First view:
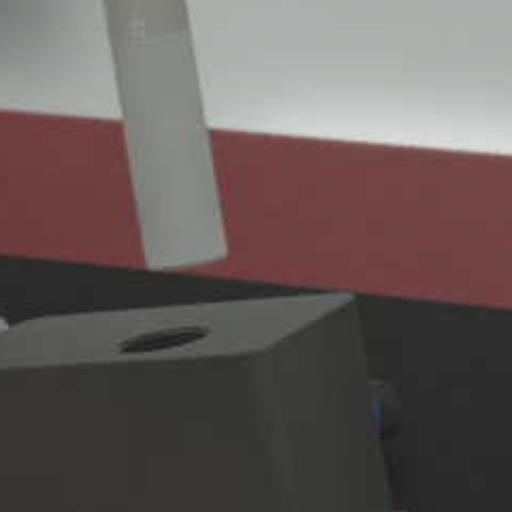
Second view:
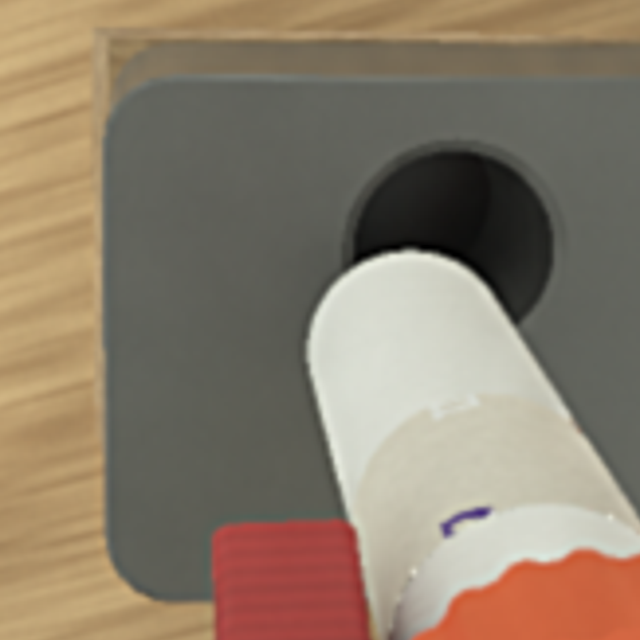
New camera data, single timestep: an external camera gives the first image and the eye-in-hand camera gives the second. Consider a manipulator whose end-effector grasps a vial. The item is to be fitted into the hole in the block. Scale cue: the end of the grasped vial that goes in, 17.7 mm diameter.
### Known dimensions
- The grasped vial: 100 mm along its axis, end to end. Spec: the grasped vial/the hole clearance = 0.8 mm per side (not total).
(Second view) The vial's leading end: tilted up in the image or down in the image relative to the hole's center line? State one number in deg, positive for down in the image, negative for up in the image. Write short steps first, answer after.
Leading end at (407, 347)
50 mm back along its center line: (483, 520)
If it were straight, that would be at (484, 483)
The difference has a component of 37.0 px down in the image
At about 14.28 px/mm, that's 37.0 / 14.28 = 2.6 mm
Its tail end leans asin(2.6 / 50) = 3° that way, so its leading end points up in the image
=> -3
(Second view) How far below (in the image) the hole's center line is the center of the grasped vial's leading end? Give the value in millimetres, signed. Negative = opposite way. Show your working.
Leading end at (407, 347), hole at (455, 252)
Gap along the axis ≈ 14.8 mm
Pushed straight in, it lands at (390, 318)
Its miss has a component of 65.0 px down in the image
Scale that way ≈ 10.39 px/mm
Offset = 65.0 / 10.39 = 6.3 mm
=> +6.3
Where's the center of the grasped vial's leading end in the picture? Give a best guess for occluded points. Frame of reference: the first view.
(187, 264)
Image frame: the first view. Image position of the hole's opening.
(162, 339)
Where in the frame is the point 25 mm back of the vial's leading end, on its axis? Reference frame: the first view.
(169, 150)
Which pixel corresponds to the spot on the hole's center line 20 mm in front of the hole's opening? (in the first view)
(144, 249)
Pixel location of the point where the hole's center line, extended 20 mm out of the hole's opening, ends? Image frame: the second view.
(484, 286)
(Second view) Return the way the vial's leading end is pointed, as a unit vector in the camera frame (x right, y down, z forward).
[-0.08, -0.22, 0.97]
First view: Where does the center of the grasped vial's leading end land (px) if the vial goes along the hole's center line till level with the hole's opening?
(200, 330)
